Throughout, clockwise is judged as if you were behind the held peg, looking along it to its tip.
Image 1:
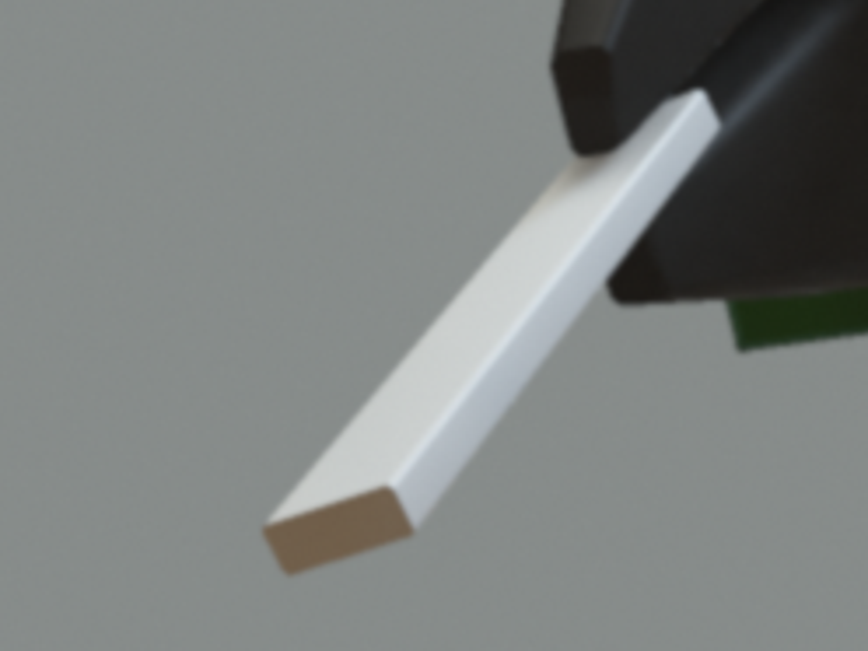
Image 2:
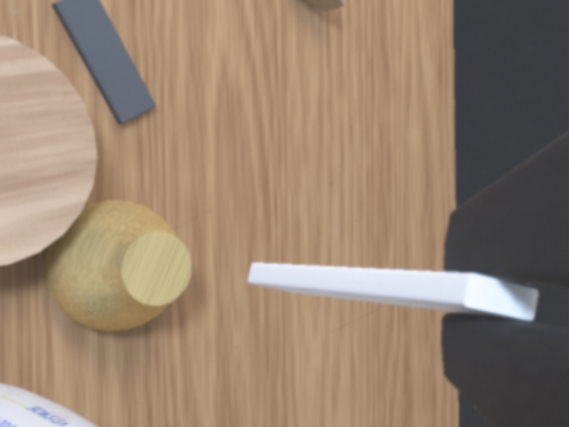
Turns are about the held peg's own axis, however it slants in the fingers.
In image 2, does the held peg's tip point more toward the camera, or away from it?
Away

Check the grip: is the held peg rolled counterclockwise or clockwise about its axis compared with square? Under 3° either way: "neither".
Clockwise
